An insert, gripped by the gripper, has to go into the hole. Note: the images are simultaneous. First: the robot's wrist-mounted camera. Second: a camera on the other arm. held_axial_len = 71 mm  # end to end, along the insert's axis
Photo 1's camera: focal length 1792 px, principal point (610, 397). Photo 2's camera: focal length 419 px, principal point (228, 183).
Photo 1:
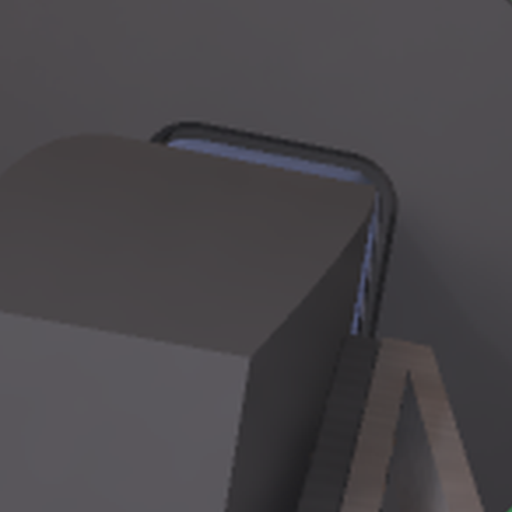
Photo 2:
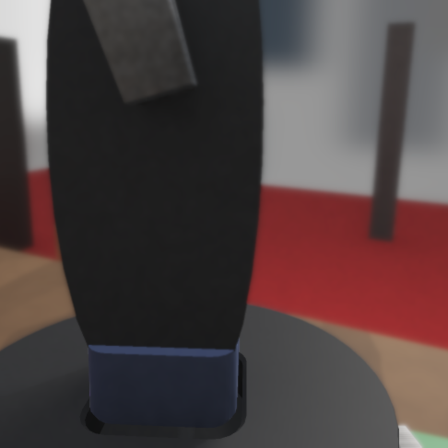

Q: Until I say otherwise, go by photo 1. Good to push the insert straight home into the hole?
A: Yes. It's lined up and straight, so slide it straight in.
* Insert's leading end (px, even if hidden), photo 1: (256, 263)
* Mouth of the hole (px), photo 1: (256, 263)
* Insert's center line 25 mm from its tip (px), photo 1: (212, 320)
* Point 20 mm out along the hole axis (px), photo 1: (222, 307)
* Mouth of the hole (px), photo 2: (172, 383)
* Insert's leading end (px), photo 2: (172, 382)
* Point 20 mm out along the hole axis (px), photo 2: (171, 259)
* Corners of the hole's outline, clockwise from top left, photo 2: (123, 345), (243, 349), (241, 437), (74, 430)
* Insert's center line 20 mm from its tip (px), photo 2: (171, 258)
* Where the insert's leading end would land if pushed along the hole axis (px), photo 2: (172, 383)
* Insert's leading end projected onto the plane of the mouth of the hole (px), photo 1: (256, 263)
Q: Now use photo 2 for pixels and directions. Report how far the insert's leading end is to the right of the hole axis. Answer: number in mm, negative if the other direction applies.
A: 0
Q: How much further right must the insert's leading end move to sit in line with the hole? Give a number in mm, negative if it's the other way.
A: 0
